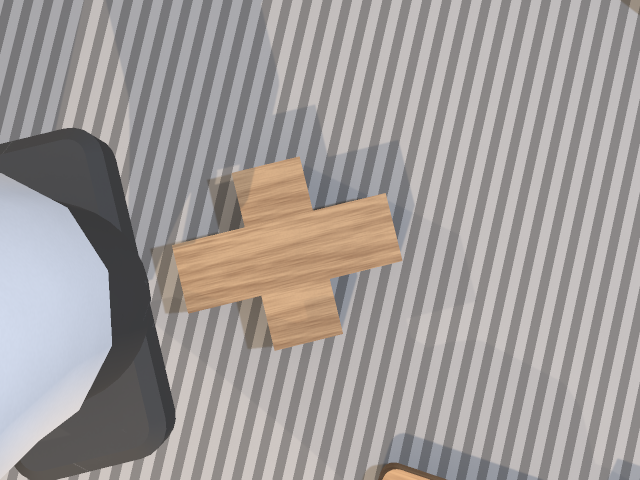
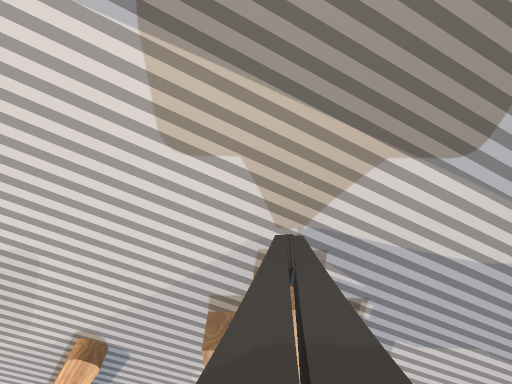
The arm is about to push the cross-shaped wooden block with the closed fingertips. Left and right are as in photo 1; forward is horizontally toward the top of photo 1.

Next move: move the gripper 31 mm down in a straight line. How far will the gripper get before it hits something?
About 9 mm
